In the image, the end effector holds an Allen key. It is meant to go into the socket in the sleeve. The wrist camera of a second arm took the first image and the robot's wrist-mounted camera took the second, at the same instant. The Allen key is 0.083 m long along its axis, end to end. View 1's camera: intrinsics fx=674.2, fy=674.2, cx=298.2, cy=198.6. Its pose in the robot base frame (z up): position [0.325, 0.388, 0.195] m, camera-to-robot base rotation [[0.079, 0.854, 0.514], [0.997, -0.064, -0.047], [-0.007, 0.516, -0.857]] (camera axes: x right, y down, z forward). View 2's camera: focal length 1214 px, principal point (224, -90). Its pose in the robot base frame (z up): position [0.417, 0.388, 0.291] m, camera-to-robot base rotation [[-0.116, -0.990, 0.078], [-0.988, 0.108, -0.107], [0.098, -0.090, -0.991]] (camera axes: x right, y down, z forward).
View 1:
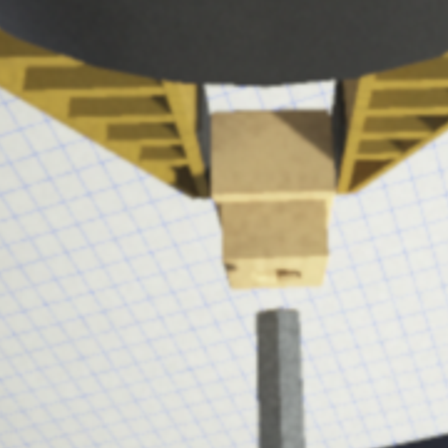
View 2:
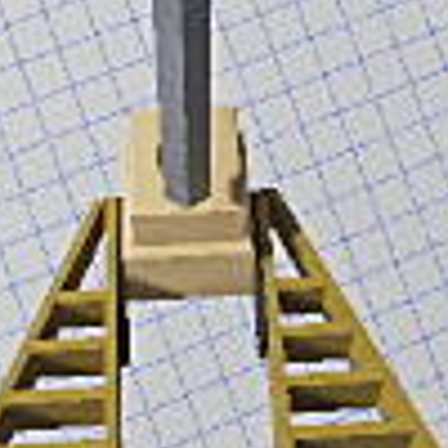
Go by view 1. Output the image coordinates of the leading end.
(277, 312)
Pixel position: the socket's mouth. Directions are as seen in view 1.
(276, 275)
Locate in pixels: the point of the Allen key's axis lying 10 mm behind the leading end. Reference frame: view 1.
(279, 379)
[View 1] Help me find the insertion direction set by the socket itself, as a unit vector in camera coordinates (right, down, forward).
[-0.04, -0.93, 0.37]
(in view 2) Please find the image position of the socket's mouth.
(185, 157)
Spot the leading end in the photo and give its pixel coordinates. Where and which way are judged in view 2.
(187, 187)
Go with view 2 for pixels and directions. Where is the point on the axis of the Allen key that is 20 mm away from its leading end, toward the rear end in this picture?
(184, 109)
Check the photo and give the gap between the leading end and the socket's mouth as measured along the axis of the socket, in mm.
8.4 mm
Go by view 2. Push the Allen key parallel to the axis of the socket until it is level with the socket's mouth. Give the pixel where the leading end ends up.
(188, 216)
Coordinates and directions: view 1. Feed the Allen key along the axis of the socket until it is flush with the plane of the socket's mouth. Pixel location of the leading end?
(275, 259)
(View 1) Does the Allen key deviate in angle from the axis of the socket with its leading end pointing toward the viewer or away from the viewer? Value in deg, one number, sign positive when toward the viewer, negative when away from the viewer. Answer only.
0
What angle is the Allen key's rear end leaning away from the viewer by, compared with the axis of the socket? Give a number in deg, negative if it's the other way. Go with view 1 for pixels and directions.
0
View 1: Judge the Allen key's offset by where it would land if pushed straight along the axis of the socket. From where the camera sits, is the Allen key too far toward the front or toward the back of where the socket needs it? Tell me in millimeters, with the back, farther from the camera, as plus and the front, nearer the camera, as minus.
-10.0 mm
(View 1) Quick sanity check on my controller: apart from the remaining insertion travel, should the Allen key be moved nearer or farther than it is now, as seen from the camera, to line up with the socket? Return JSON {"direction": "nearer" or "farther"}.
{"direction": "farther"}
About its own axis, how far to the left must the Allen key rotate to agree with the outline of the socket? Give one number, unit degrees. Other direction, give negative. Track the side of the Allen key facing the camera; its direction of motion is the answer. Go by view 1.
1
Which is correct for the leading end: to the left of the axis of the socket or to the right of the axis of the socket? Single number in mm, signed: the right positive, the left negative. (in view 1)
0.0
